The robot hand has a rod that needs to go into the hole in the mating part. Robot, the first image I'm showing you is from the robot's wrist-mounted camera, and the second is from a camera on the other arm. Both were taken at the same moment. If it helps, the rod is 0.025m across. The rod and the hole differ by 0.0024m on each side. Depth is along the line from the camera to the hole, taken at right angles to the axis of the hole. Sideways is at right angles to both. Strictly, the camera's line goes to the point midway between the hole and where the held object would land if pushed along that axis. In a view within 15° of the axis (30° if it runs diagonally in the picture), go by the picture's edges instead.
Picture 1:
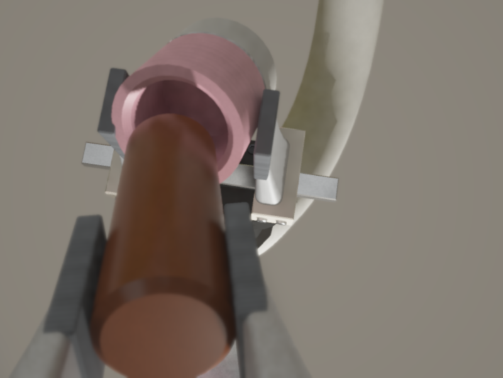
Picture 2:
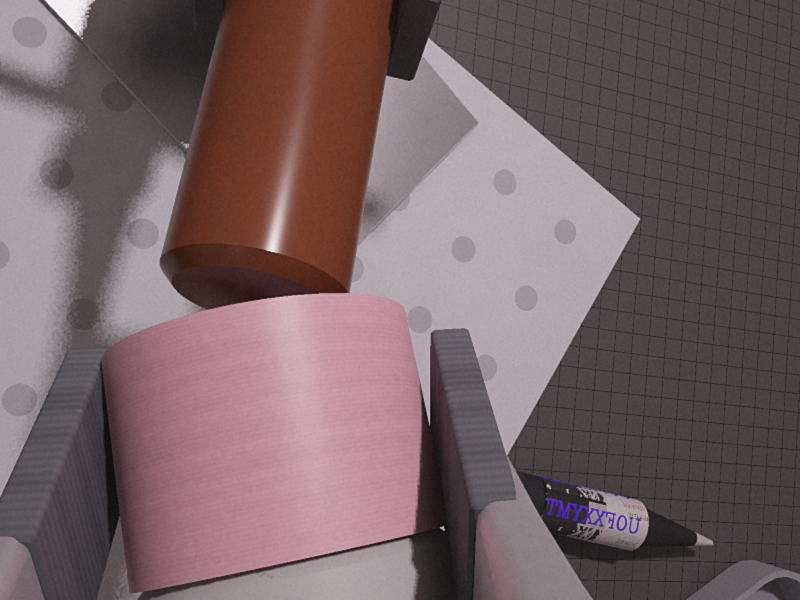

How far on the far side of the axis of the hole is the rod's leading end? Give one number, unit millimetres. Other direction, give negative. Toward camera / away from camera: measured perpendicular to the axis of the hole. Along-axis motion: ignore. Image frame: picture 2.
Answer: -4.0

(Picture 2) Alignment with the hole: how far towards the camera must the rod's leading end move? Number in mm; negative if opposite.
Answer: -4.0

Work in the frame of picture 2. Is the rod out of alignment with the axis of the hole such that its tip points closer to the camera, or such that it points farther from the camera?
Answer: Closer

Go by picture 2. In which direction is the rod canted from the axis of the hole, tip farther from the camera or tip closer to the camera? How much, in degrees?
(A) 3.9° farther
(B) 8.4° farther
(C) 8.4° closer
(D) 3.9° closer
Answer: D
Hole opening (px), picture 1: (176, 131)
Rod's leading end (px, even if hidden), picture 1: (171, 152)
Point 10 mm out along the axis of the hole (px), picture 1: (163, 148)
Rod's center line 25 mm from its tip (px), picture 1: (169, 197)
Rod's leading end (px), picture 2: (252, 298)
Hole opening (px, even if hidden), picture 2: (258, 341)
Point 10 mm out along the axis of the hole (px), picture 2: (247, 271)
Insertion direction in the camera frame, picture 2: [0.20, 0.95, -0.24]
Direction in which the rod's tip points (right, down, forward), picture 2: [-0.13, 0.93, -0.35]
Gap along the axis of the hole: 5.0 mm
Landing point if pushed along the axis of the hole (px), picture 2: (258, 334)
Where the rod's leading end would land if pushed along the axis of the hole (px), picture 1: (177, 144)

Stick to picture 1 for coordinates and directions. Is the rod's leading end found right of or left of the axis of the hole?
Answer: Right

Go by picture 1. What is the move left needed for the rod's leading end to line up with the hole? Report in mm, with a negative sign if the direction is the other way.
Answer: +2.3
